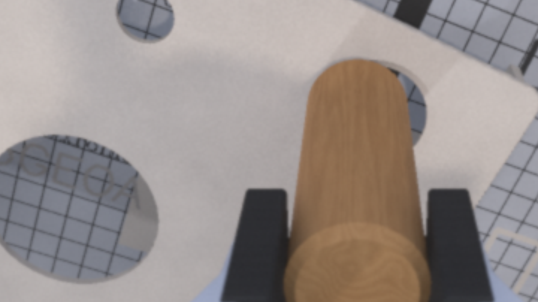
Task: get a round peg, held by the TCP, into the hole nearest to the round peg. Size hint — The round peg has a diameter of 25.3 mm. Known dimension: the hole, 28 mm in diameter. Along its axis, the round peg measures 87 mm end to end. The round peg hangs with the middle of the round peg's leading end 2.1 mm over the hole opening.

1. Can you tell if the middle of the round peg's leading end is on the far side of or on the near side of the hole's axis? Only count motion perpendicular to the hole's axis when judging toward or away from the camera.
Near side
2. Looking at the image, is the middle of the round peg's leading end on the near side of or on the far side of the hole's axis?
Near side
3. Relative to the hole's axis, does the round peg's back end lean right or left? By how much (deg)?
Left, 1°
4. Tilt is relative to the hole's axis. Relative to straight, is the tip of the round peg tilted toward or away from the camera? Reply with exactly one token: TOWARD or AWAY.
AWAY
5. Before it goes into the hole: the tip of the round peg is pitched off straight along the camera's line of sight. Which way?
Away from the lens
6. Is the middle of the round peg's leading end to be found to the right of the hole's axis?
No
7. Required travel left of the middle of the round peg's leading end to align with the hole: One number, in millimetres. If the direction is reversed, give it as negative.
-3.9
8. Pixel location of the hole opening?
(373, 119)
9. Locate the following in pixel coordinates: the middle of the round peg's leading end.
(357, 105)
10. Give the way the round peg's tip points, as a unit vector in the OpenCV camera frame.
[0.00, -0.51, 0.86]
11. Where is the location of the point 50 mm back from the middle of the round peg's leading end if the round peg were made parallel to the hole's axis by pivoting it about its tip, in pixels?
(360, 206)
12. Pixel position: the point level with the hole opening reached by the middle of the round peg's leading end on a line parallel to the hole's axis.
(357, 101)
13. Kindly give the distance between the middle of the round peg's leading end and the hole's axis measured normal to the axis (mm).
6.4 mm
